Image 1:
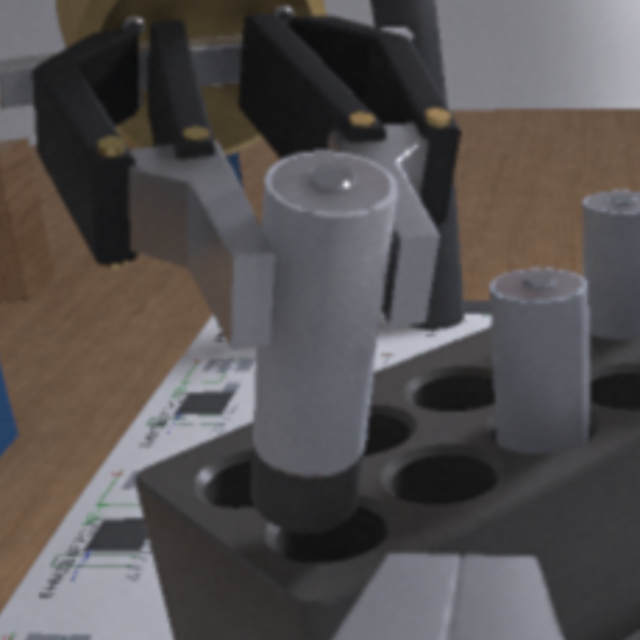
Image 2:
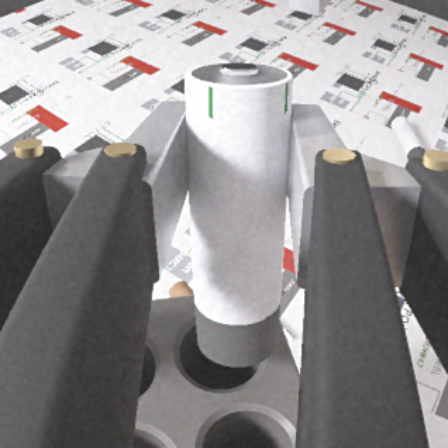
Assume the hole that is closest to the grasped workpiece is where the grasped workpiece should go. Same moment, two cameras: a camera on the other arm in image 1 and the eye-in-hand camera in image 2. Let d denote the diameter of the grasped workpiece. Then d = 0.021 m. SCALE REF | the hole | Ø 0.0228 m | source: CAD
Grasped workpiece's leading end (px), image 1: (304, 495)
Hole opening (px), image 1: (329, 526)
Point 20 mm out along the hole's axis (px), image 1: (317, 438)
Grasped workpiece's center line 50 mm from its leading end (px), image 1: (321, 284)
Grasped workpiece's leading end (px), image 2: (237, 339)
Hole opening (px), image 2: (220, 350)
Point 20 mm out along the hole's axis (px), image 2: (224, 315)
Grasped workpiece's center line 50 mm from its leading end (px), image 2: (238, 166)
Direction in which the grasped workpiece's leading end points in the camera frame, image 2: [-0.03, 0.95, 0.31]
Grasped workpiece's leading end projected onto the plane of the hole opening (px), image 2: (235, 352)
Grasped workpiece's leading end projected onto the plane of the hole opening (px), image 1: (310, 531)

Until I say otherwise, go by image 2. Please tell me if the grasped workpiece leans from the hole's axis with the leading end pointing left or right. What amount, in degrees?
Right, 6 degrees

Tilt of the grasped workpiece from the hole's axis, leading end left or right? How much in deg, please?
Right, 6 degrees

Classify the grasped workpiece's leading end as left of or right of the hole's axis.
Right

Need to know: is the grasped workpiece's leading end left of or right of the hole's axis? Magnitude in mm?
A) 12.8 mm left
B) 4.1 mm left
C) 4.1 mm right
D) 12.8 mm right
C

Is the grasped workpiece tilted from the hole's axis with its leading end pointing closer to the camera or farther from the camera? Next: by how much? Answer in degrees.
Closer, 17 degrees

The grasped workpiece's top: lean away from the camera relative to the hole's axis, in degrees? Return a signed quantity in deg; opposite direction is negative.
+17
